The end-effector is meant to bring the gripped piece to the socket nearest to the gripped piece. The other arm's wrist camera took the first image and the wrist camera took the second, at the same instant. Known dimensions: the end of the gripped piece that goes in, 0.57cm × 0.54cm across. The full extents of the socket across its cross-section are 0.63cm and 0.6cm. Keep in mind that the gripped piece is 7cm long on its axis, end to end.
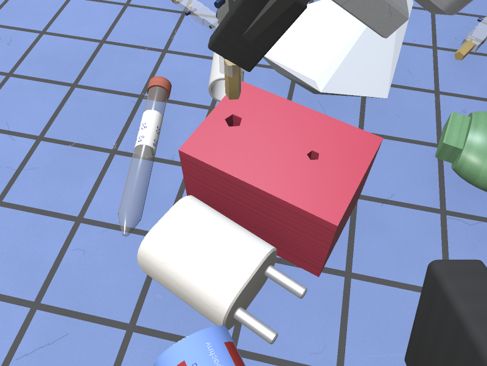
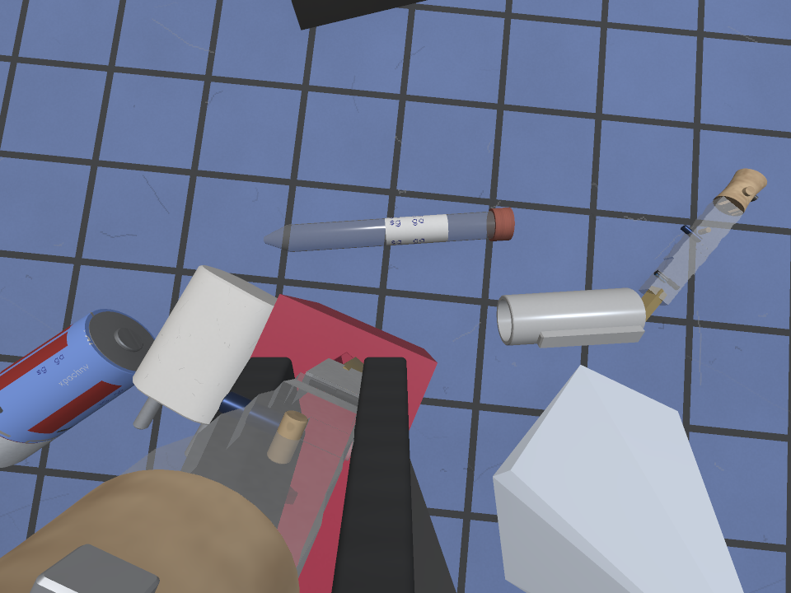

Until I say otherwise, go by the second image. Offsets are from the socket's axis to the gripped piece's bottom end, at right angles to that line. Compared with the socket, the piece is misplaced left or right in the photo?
Right
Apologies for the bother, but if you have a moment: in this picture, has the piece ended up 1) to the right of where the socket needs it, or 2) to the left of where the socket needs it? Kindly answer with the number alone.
1
